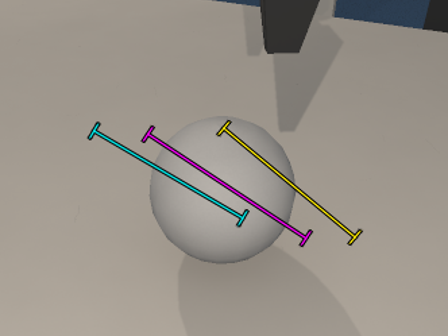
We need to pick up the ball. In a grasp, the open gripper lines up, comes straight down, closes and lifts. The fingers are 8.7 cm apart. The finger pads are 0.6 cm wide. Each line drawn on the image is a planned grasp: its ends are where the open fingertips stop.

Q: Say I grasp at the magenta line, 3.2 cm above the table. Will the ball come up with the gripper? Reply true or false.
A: true
